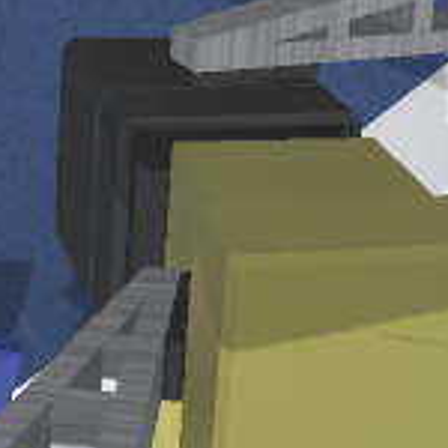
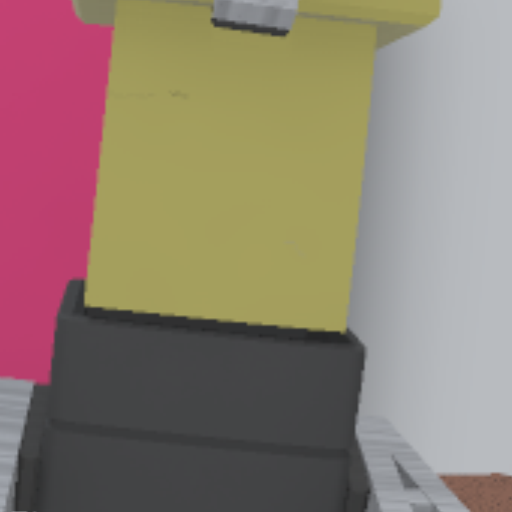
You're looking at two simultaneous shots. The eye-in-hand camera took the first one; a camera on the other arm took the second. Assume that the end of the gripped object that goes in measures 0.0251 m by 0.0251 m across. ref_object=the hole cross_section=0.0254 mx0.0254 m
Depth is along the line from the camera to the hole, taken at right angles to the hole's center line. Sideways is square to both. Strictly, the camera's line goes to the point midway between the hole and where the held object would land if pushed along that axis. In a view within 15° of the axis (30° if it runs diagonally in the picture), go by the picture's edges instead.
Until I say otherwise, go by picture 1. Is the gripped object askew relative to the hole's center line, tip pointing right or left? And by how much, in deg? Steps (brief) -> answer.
Tip at [267, 236]
30 mm back along its center line: [348, 352]
If it were straight, that would be at [361, 350]
The difference has a component of 11.2 px left
At about 9.64 px/mm, that's 11.2 / 9.64 = 1.2 mm
Its back end leans asin(1.2 / 30) = 2° that way, so its tip points right
So: 2° right
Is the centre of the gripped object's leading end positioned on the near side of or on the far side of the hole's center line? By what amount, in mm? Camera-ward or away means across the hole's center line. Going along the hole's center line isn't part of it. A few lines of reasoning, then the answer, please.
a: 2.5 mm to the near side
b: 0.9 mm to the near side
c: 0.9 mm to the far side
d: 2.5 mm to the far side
Picture 1: tip at [267, 236], hole at [236, 234]
Picture 2: tip at [207, 307], hole at [206, 309]
Let g be the gap along the axis, d the offset away from picture 1's camera, and s the offset to the right in picture 1
s ≈ 2.8 mm
In picture 1 it looks 2.5 mm out along the axis: 0.5 g + 0.86 d - 0.01 s = 2.5
In picture 2 it looks 0.3 mm out along the axis: 0.99 g - 0.09 d - 0.1 s = 0.3
Solving: g = 0.8 mm, d = 2.5 mm
So: d
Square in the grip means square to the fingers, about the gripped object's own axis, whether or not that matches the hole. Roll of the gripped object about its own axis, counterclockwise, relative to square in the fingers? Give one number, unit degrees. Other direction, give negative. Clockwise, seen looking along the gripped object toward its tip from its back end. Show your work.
Across its tip, its midline runs from [166, 240] to [363, 231]
Square in the fingers, that would run from [166, 240] to [363, 230]
So it's rolled about 0°
So: 0
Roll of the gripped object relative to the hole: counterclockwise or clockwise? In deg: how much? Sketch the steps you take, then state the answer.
Across its tip, its midline runs from [166, 240] to [363, 231]
Matched to the hole, that would run from [166, 240] to [363, 231]
So it's rolled about 0°
So: 0°
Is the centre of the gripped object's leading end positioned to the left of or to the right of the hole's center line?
right
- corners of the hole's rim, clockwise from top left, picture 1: [140, 139], [343, 132], [323, 318], [129, 334]
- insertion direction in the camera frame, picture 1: [-0.33, -0.22, 0.92]
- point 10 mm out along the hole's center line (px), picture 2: [217, 216]
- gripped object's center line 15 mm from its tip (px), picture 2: [223, 163]
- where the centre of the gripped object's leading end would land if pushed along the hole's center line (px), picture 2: [206, 314]
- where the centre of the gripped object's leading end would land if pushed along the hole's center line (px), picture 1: [265, 233]
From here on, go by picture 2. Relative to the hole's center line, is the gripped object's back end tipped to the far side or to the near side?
far side
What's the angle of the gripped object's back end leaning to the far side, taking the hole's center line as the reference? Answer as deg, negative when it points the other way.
3
